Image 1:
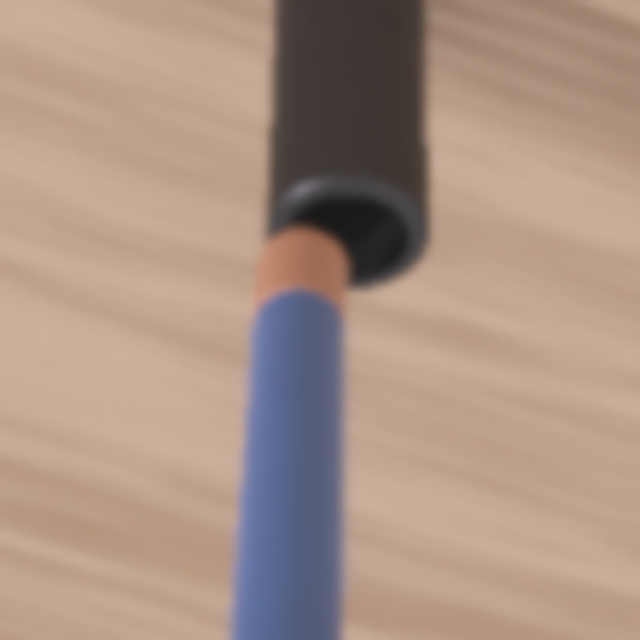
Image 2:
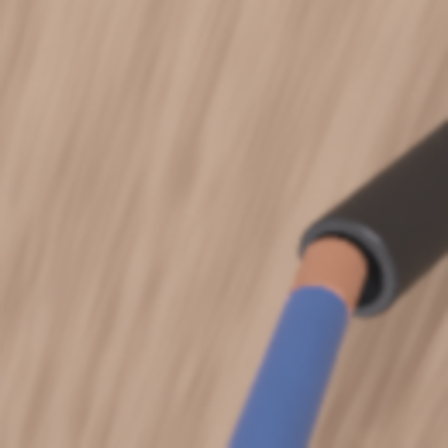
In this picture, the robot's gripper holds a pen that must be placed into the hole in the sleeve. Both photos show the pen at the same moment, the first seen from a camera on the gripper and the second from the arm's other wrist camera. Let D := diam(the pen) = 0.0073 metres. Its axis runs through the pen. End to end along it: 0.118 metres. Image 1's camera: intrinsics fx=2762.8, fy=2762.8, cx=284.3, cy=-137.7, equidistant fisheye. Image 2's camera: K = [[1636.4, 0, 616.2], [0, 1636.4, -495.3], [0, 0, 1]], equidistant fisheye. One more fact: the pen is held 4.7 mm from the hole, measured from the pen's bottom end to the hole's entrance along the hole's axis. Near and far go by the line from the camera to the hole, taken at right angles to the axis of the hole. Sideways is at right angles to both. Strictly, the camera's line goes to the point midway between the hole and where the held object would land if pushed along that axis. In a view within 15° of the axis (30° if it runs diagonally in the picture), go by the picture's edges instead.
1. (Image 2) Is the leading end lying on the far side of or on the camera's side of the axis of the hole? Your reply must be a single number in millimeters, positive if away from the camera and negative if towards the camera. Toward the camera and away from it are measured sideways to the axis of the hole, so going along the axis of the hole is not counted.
-3.8
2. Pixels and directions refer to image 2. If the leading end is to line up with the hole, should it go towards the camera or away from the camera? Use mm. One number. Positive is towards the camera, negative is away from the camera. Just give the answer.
-3.8
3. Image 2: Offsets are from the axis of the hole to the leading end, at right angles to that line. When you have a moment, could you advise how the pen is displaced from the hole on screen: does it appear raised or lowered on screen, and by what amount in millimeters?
Raised, 1.4 mm
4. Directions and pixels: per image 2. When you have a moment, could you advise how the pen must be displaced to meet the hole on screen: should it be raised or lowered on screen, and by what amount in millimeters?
Lowered, 1.4 mm
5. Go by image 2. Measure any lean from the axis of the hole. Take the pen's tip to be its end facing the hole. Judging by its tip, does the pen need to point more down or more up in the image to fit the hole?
down
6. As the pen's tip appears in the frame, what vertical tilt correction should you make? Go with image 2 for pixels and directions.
Tip tilted down
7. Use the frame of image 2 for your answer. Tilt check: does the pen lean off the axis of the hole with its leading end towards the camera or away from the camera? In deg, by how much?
away, 15°
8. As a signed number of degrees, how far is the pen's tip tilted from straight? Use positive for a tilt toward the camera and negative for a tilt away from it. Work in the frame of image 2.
-15°
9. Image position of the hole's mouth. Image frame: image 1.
[347, 238]
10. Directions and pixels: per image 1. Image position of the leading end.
[301, 265]
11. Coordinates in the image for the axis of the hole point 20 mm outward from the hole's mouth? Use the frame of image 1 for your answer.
[345, 423]
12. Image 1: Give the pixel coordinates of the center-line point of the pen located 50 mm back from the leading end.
[288, 593]
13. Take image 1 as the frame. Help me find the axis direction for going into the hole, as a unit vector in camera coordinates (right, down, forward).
[0.03, -0.62, 0.79]
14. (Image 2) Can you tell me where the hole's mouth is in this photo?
[345, 269]
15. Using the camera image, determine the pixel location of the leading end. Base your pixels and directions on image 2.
[335, 262]
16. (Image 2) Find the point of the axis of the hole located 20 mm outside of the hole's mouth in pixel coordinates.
[252, 346]
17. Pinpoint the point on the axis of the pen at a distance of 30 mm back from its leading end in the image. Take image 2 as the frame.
[284, 403]
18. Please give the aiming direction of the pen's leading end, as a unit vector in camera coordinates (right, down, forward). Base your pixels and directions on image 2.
[0.01, -0.04, 1.00]
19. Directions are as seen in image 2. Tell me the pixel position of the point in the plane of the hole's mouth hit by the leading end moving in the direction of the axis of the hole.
[355, 245]
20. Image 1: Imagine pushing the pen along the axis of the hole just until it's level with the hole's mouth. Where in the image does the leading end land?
[302, 223]
